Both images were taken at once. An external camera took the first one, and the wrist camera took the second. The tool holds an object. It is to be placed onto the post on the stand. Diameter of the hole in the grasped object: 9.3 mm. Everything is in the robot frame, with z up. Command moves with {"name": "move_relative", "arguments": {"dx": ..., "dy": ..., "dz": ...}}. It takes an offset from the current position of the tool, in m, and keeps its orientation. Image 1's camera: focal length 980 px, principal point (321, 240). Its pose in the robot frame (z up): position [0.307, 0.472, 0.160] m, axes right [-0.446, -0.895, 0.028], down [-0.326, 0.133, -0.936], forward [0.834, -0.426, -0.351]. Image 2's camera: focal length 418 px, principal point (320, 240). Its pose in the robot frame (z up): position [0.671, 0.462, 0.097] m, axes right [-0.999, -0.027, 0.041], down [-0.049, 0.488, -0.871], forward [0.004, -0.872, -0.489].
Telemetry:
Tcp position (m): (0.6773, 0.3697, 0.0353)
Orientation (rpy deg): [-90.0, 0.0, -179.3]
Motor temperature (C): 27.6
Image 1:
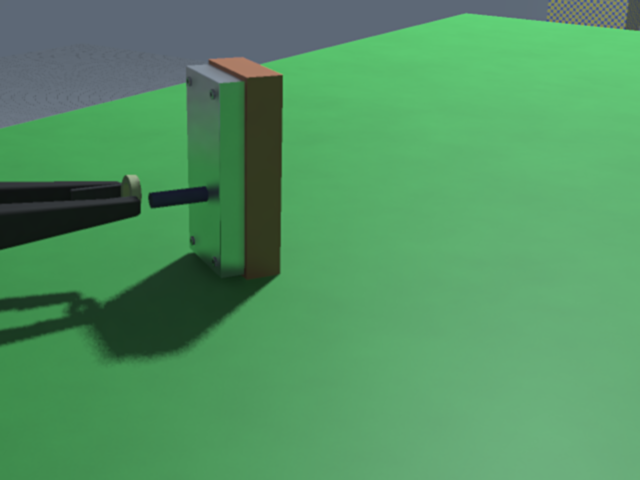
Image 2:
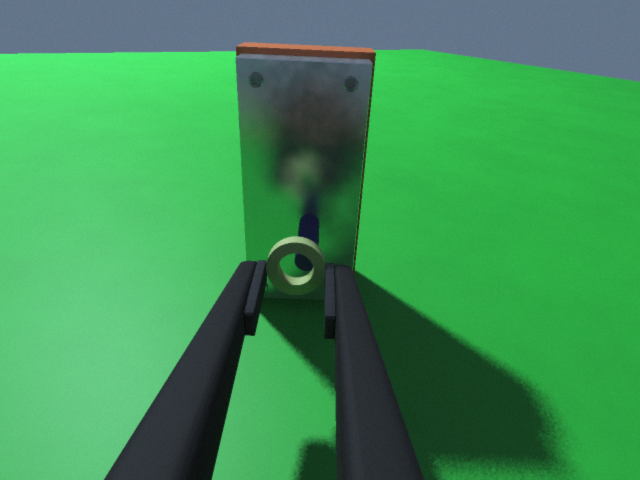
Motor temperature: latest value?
27.6 C

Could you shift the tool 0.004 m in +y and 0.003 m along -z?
{"name": "move_relative", "arguments": {"dx": 0.0000, "dy": 0.0040, "dz": -0.0030}}

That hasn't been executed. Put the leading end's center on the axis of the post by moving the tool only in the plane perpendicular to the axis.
{"name": "move_relative", "arguments": {"dx": -0.0024, "dy": 0.0000, "dz": -0.0028}}
